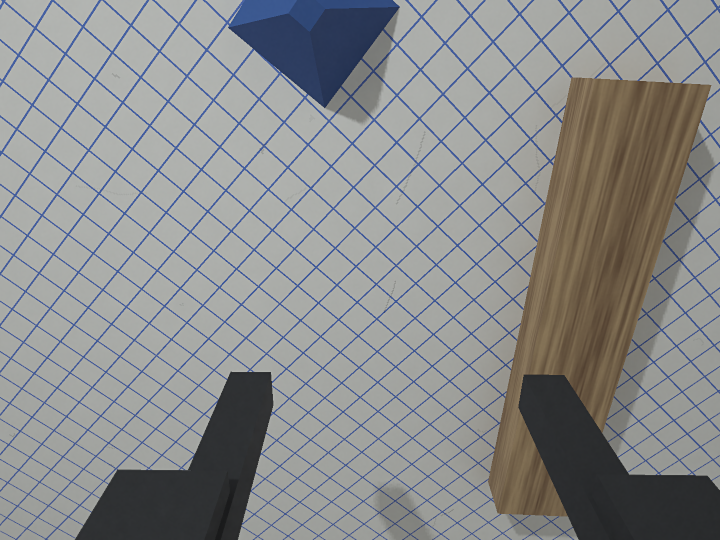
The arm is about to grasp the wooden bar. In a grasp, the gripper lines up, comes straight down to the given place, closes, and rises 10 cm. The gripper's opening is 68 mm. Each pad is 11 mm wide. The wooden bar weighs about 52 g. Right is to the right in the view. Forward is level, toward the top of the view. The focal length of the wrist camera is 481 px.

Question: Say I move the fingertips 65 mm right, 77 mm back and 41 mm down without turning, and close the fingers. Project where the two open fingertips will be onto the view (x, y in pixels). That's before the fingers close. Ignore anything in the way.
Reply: (458, 478) and (621, 479)

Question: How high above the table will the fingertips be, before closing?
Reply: 7 mm

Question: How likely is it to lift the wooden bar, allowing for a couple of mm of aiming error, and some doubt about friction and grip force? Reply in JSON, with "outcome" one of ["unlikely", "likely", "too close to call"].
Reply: {"outcome": "likely"}
